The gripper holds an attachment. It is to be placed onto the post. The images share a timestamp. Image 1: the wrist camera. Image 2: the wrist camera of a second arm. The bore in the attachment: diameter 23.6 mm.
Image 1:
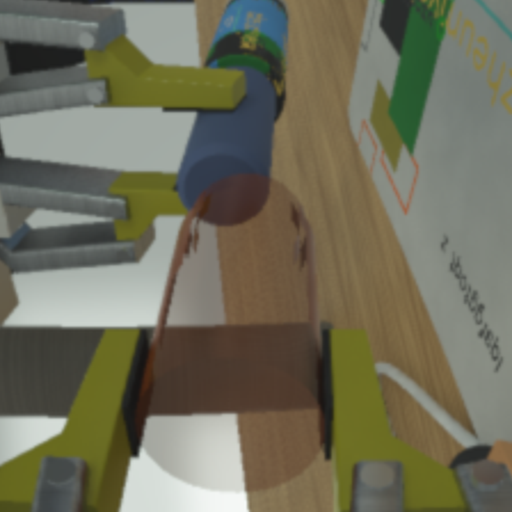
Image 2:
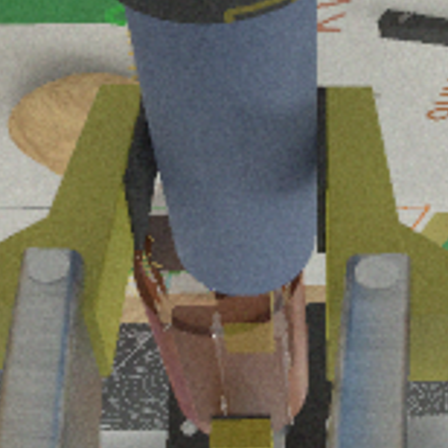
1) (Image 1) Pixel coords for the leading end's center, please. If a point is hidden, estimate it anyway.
(248, 225)
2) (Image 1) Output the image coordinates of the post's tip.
(222, 189)
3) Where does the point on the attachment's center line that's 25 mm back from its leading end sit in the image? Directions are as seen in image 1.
(242, 285)
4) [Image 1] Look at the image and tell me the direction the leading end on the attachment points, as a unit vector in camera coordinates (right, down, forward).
[-0.01, -0.59, 0.81]
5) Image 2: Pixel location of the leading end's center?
(211, 228)
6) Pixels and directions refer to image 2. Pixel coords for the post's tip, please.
(246, 239)
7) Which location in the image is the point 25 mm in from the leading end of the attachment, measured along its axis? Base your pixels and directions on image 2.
(224, 296)
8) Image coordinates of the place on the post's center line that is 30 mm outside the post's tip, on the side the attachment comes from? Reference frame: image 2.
(255, 323)
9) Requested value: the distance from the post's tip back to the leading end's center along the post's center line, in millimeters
6.4
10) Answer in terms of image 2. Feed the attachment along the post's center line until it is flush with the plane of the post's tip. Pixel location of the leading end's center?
(208, 207)
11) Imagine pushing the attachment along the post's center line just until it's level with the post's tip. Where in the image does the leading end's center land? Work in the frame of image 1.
(249, 212)
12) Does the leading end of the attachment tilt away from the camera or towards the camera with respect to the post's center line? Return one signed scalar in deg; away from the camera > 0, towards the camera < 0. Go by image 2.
0
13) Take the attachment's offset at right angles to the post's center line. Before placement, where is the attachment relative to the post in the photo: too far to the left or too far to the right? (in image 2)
It's too far to the left.
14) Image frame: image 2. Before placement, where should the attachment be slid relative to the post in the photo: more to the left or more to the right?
It should be slid more to the right.
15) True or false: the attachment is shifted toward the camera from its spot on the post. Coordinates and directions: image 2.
False
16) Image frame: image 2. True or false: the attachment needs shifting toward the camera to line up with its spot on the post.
True
